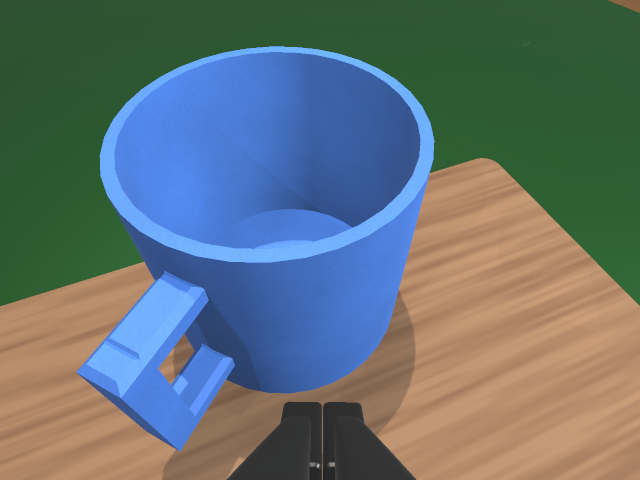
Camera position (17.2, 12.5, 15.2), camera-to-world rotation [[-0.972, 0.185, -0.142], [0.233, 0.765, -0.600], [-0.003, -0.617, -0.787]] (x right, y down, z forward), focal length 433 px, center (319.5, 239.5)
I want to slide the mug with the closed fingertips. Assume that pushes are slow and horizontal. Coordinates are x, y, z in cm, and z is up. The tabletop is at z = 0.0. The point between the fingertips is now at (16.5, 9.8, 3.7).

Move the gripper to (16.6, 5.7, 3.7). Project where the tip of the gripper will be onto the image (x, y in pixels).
(289, 297)

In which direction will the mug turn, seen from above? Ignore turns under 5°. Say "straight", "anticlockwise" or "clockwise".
straight
